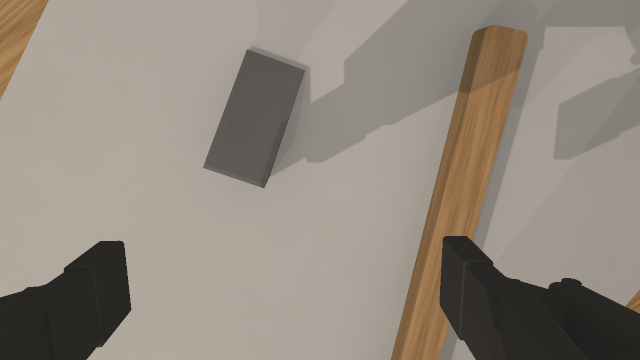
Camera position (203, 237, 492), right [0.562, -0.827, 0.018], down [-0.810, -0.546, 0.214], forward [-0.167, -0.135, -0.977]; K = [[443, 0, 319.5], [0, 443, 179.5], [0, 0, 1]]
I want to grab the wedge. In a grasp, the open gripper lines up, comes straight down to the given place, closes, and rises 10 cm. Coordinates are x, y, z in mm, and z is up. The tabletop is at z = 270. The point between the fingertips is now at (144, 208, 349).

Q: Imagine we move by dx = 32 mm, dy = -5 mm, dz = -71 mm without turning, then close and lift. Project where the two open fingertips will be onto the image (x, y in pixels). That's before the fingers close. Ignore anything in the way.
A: (228, 170) and (447, 167)

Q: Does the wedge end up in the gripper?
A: No.

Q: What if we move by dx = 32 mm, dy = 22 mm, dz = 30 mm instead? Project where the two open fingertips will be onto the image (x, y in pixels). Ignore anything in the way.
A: (70, 186) and (482, 180)

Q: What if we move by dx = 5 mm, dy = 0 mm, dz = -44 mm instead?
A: (173, 225) and (419, 222)
